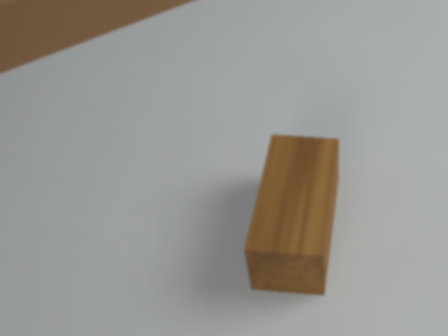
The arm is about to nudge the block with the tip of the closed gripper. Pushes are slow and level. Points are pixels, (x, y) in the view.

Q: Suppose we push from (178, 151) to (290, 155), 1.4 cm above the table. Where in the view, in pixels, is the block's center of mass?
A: (296, 211)

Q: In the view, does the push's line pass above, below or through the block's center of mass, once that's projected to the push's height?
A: Above it

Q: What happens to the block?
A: It slides, and turns clockwise by about 25° (seen from above).
